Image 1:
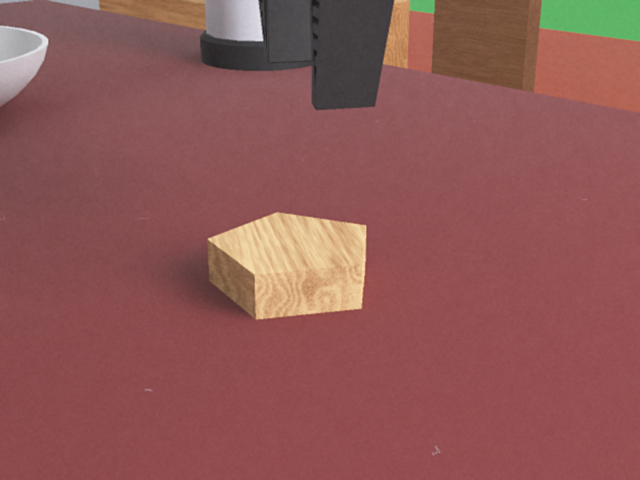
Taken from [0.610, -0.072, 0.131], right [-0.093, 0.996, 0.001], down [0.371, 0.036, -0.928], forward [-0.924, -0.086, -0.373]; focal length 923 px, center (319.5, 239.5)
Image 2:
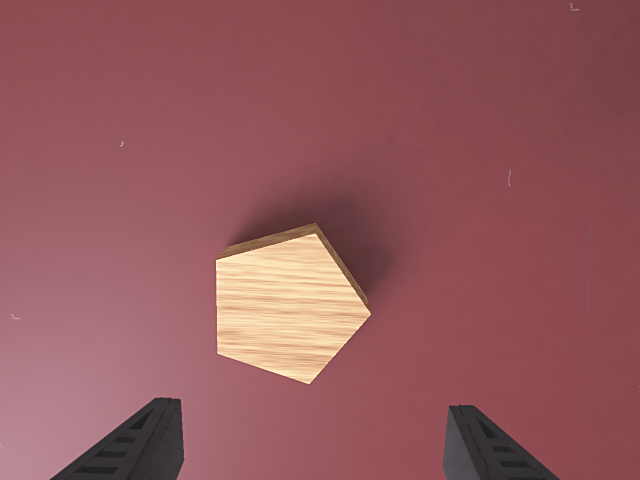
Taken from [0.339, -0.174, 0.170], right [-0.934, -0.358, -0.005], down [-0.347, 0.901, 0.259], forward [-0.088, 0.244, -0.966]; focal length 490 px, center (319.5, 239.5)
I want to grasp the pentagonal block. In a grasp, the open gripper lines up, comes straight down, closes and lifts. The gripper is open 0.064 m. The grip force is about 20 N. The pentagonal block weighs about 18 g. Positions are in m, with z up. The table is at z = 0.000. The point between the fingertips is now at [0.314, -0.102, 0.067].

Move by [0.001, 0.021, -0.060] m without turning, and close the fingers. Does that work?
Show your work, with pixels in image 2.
Open fingertips: [208, 373] and [380, 377]
Their height above the table: 0.007 m
Way in: clear.
The fingers overlap it by 0.009 m from their tips.
They meet a corner or a slope.
That's too steep for friction to hold.
Answer: No
